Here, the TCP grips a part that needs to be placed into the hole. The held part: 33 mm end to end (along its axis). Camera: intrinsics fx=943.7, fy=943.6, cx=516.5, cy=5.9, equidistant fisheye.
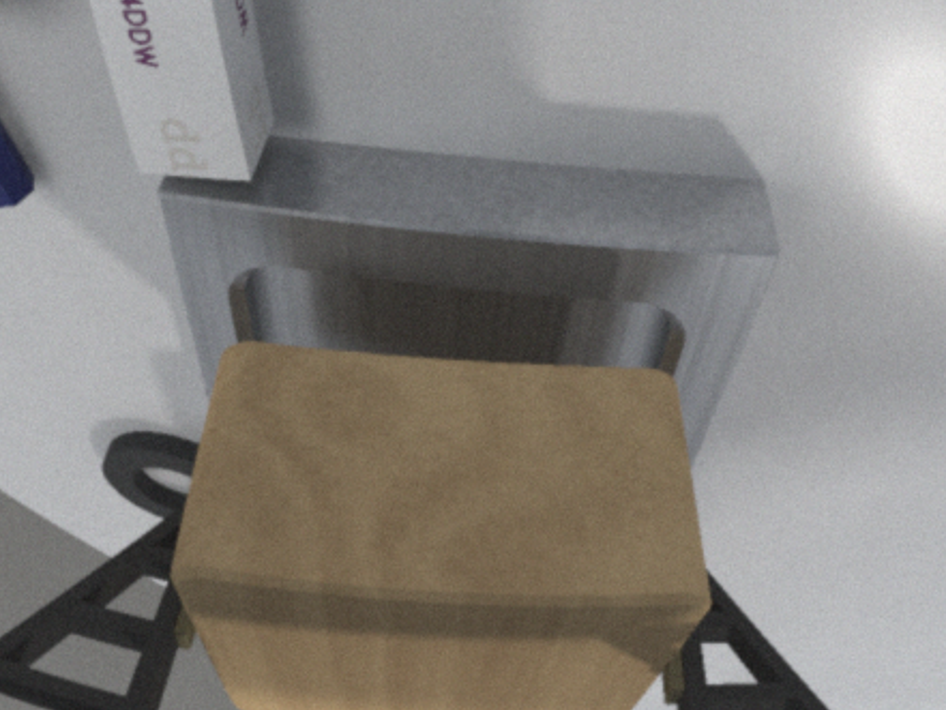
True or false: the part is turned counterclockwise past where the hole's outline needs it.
False
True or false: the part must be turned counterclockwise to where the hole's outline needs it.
True
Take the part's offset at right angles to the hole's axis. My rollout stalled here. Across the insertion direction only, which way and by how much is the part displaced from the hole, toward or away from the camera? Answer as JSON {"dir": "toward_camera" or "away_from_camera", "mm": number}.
{"dir": "toward_camera", "mm": 6.8}
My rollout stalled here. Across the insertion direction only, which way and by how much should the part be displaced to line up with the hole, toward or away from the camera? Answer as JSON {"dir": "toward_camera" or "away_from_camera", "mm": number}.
{"dir": "away_from_camera", "mm": 6.8}
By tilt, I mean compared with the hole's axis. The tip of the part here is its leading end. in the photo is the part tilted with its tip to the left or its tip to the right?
left
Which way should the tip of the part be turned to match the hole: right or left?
Right
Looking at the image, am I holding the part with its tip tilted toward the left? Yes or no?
Yes
